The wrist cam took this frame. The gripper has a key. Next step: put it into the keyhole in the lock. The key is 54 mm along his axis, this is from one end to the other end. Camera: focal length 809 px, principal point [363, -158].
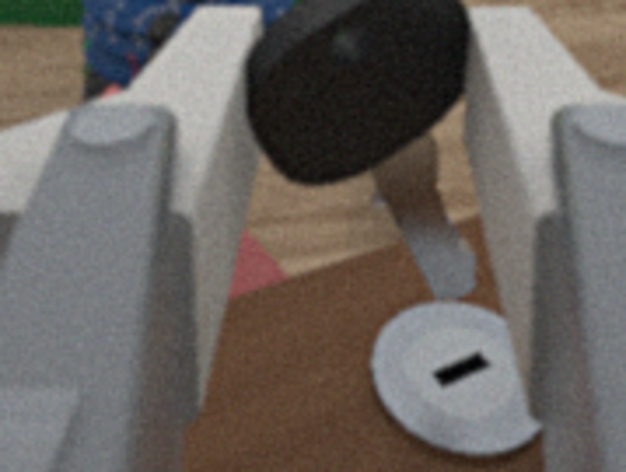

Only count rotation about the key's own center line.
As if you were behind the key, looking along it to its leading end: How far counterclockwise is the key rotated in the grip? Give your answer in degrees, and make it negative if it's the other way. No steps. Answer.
28
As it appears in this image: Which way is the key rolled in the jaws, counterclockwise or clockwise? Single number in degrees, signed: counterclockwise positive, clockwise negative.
28
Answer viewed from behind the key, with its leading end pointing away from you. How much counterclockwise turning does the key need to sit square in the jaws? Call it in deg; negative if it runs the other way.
-28
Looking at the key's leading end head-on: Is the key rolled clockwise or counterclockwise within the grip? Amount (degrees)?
clockwise, 28 deg
